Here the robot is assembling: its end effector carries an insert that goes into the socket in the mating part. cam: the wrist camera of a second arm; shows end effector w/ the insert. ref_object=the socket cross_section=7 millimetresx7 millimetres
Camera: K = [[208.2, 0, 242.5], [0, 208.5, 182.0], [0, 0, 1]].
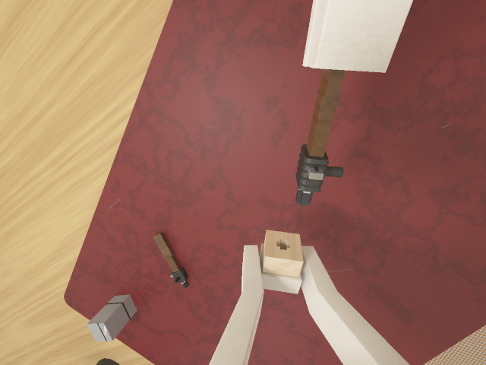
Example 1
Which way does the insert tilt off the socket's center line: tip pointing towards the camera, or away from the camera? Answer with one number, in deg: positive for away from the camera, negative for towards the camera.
2.1
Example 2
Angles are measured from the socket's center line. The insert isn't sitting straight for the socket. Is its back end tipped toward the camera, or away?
Toward
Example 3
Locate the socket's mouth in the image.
(283, 244)
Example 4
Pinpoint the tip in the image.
(302, 202)
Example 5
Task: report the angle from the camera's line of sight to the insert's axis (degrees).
54.5
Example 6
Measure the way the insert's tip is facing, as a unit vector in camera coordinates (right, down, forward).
[-0.03, 0.84, 0.54]
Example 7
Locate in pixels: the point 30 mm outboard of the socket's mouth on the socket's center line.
(293, 196)
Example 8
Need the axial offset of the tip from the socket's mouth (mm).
29
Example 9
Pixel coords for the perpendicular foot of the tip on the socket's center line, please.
(292, 199)
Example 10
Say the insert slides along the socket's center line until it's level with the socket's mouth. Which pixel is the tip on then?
(291, 247)
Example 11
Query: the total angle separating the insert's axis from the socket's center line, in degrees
2.2
